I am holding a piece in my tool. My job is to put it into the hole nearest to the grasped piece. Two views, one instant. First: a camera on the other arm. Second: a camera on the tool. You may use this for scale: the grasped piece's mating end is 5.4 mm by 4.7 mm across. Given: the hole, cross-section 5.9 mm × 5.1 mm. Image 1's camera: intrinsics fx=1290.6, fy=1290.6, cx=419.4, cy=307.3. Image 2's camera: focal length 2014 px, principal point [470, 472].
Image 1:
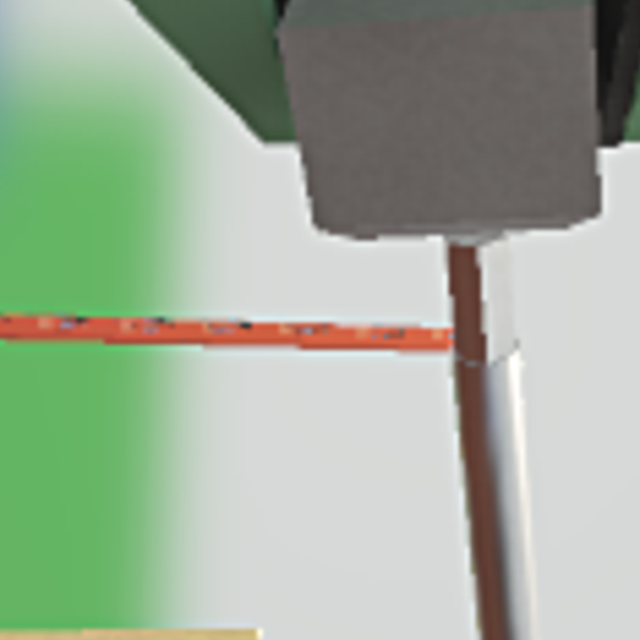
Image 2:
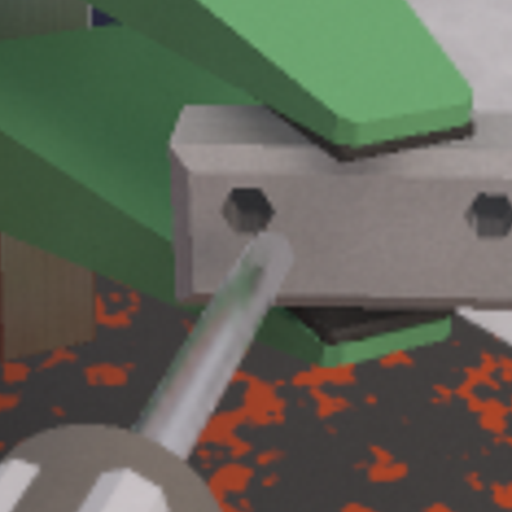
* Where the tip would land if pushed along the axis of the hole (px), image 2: [274, 235]

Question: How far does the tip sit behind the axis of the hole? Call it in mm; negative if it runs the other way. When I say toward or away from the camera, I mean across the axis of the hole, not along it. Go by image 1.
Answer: 3

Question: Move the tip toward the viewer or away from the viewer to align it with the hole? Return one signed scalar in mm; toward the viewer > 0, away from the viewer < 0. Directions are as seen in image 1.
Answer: 3
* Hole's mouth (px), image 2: [247, 211]
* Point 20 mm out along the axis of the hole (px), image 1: [524, 410]
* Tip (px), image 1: [475, 228]
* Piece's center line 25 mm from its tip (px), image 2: [213, 350]
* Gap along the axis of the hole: 5 mm
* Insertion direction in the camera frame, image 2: [0.00, -0.47, 0.88]
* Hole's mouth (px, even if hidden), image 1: [504, 186]
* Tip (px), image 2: [270, 252]
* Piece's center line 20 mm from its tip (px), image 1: [493, 455]
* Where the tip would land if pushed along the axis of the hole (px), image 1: [468, 169]
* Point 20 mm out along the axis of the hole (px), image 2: [228, 283]

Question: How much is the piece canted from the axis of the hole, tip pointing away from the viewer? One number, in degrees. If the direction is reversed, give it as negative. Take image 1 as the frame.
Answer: 8

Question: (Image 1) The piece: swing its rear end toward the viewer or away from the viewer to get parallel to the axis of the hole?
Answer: Away

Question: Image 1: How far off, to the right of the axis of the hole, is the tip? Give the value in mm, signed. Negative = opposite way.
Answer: -2

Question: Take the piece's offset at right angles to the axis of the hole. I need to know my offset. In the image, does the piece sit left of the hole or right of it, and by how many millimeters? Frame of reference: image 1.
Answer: Left of it, 2 mm
